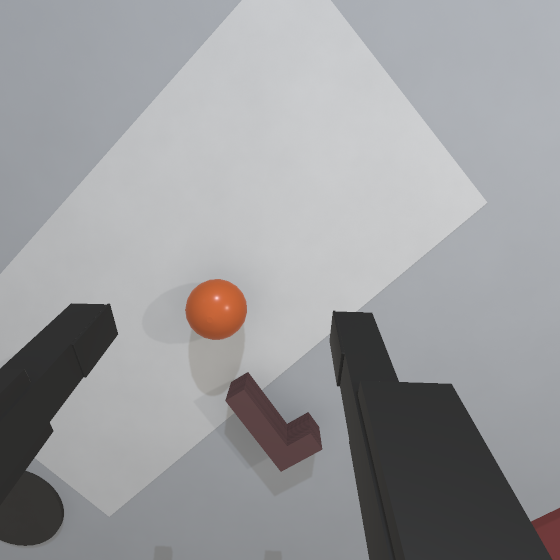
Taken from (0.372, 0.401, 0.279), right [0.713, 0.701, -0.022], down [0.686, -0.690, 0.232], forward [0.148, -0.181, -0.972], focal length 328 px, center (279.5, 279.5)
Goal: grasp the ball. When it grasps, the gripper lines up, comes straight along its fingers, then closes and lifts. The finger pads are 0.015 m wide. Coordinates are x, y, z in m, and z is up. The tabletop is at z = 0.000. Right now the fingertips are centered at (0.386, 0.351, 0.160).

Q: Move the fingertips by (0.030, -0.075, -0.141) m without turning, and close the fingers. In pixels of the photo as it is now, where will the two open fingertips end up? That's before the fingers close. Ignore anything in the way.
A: (172, 343) and (269, 346)

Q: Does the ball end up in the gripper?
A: No

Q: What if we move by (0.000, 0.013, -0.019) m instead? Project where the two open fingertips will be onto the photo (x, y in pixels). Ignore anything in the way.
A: (154, 284) and (347, 290)

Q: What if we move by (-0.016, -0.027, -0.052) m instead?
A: (109, 299) and (262, 304)
